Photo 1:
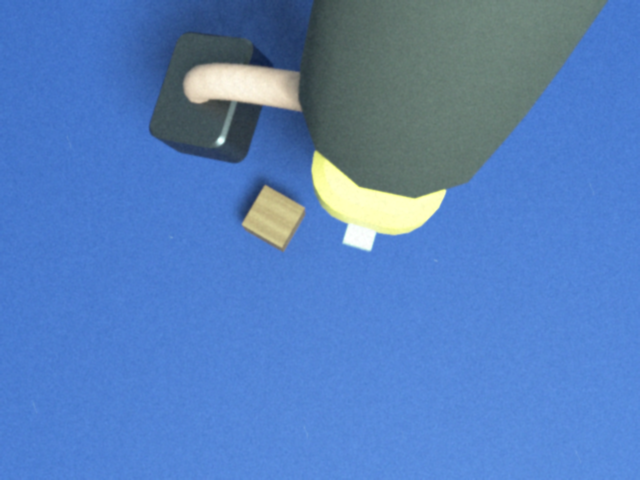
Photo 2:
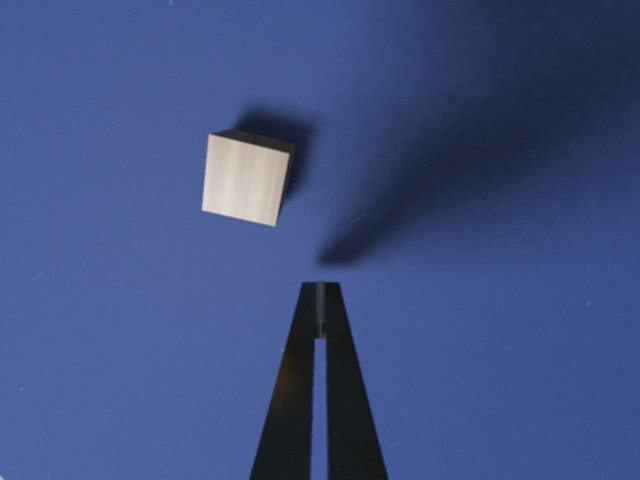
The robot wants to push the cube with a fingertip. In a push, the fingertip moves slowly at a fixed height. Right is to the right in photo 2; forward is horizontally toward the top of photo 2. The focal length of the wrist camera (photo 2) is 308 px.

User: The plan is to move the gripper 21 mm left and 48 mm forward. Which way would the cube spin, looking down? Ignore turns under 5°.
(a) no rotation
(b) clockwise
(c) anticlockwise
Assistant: c
